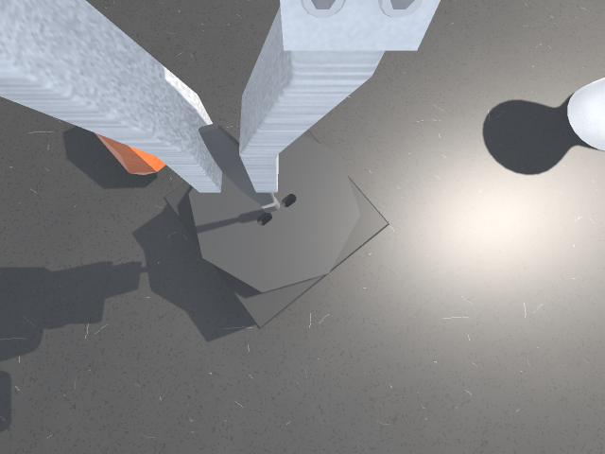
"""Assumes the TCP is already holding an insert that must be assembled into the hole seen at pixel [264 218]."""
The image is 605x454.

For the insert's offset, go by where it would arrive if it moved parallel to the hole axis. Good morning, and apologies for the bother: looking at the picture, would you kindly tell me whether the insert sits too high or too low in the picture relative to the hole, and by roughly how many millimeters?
Too high, by 4 mm
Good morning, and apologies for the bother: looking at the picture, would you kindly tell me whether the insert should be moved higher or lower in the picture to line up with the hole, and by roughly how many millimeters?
Lower, by 4 mm
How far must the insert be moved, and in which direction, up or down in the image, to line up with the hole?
4 mm down
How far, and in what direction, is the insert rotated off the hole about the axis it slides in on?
25 degrees clockwise
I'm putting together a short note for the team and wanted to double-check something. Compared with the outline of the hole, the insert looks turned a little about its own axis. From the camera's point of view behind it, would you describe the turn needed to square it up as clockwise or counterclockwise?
Counterclockwise
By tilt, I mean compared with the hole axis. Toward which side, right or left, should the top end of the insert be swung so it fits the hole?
right
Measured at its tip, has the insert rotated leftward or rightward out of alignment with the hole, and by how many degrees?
Rightward, 7°
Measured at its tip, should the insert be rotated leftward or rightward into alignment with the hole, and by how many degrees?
Leftward, 7°
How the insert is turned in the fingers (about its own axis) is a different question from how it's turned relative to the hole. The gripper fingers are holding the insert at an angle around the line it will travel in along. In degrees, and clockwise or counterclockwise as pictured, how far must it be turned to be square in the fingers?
13 degrees, clockwise
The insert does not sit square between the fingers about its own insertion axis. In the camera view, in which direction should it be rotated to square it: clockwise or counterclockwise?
Clockwise
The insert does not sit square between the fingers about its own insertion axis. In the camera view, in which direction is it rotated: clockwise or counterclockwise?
Counterclockwise
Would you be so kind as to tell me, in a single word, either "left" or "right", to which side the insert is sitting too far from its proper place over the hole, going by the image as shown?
right
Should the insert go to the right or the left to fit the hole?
It should go to the left.
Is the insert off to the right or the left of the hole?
It's off to the right.
